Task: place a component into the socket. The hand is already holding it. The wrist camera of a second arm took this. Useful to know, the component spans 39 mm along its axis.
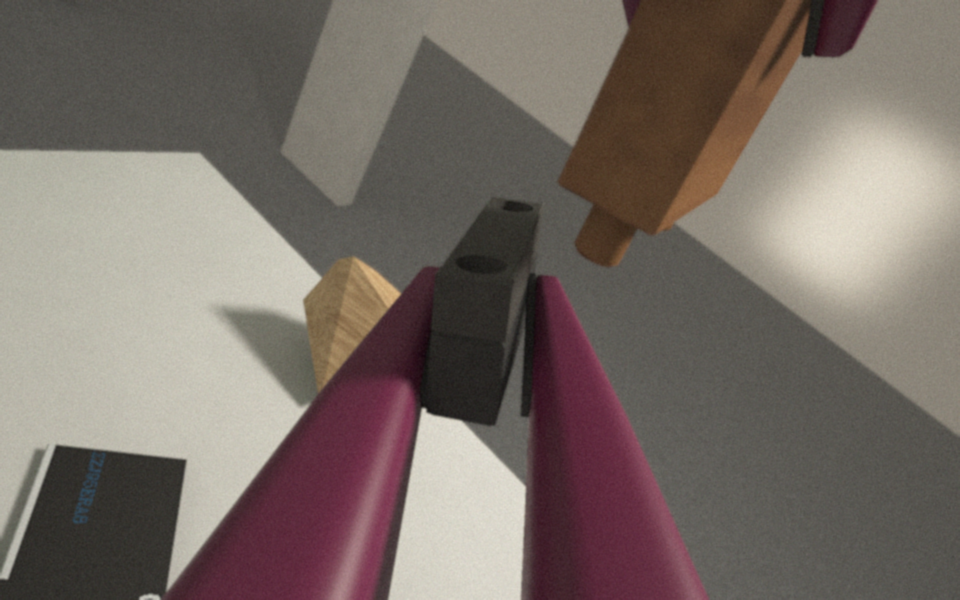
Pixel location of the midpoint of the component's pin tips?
(627, 237)
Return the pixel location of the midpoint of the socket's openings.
(499, 231)
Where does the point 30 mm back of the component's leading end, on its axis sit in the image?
(731, 45)
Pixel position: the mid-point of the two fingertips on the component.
(735, 52)
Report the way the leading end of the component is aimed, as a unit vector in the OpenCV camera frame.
[-0.37, 0.82, 0.44]
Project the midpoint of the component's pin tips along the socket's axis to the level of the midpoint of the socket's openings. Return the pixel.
(623, 255)
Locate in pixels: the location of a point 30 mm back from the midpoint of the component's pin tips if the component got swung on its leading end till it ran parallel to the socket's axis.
(669, 28)
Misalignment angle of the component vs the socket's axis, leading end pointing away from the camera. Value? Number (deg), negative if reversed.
1
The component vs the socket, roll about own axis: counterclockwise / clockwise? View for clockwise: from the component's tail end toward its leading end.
Clockwise
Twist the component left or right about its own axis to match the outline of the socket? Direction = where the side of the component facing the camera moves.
Right
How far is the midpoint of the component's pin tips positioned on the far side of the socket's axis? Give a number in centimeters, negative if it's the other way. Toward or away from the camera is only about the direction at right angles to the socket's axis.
-0.35
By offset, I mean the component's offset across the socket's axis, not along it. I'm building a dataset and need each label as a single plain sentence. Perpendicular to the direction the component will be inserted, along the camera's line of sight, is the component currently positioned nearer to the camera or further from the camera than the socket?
It is positioned nearer to the camera.
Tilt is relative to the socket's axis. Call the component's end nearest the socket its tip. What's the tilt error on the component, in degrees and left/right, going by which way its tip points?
17° left
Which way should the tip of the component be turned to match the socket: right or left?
Right
